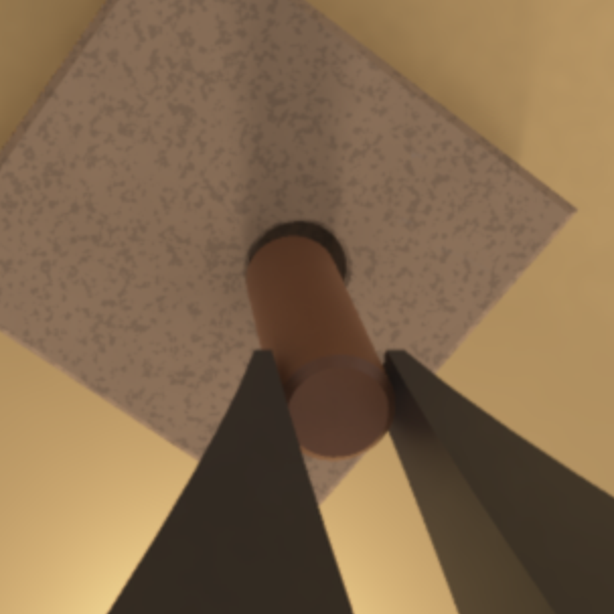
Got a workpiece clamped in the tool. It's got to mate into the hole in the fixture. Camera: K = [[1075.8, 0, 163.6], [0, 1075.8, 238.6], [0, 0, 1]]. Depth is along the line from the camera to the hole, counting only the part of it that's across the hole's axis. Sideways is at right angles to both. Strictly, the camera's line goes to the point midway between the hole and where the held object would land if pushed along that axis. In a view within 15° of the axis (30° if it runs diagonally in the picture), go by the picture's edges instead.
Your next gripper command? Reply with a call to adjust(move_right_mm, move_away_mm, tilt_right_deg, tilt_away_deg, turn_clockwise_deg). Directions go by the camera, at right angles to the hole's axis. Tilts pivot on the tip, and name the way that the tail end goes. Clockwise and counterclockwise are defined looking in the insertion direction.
adjust(1.8, -0.2, 0, -2, 0)
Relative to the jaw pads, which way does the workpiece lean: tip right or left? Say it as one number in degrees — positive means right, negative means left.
-1
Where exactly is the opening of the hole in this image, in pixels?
[297, 269]
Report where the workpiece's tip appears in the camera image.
[290, 276]
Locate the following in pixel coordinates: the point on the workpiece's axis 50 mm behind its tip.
[331, 395]
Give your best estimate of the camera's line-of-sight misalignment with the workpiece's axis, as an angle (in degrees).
23 deg
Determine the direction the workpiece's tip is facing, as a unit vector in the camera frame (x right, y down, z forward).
[-0.02, -0.33, 0.94]
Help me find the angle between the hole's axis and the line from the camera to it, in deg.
20 deg
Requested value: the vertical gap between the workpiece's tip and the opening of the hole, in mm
1.7 mm
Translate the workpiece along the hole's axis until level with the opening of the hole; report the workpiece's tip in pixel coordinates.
[289, 273]
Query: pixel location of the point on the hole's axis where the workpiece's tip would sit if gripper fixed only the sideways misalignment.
[298, 272]
